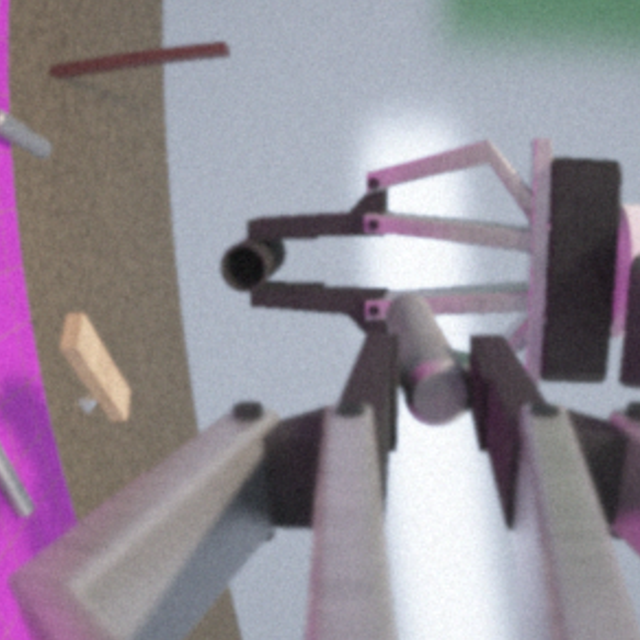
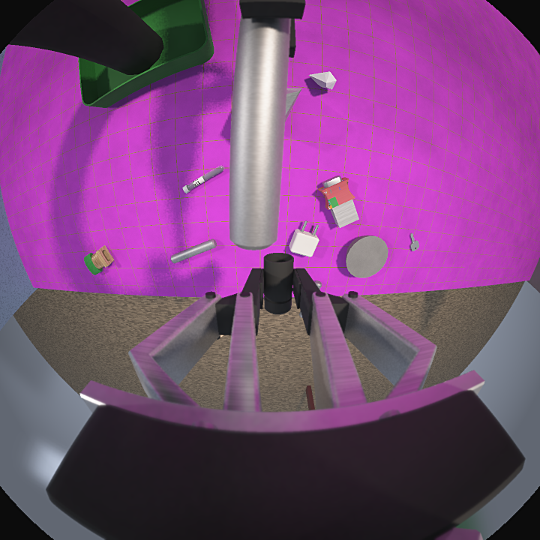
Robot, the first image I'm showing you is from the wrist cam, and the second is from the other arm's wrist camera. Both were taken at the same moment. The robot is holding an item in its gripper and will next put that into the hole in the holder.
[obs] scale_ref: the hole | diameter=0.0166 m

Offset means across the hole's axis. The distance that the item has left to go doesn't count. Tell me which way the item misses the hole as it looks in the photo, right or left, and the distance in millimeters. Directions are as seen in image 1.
Right, 62 millimeters

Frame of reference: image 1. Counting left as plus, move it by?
62 mm

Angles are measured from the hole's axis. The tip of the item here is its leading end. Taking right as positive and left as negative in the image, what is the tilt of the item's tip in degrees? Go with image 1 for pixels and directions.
-5°

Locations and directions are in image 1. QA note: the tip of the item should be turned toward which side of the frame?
Right

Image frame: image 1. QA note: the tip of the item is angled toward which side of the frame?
Left

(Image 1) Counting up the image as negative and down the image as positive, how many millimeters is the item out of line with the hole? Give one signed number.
+11 mm

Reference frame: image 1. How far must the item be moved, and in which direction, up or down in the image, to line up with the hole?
11 mm up

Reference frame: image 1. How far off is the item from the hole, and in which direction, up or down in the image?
11 mm down

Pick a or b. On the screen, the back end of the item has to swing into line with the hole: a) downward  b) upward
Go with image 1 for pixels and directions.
a

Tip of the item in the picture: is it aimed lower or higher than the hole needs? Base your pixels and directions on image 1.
lower
